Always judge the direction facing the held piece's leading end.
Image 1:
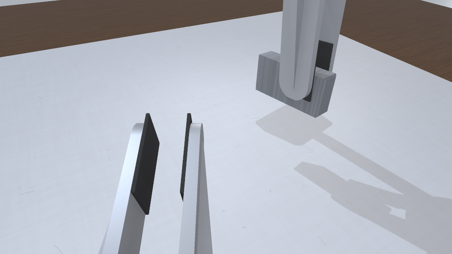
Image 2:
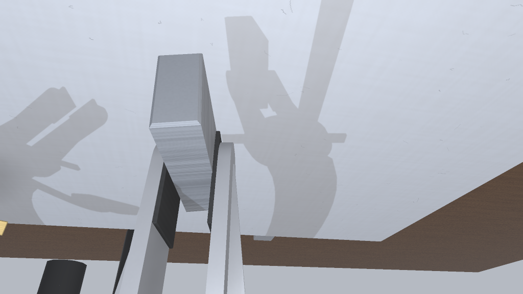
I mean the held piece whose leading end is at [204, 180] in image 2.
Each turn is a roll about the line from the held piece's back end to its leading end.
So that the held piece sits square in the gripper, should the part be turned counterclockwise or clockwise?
Counterclockwise
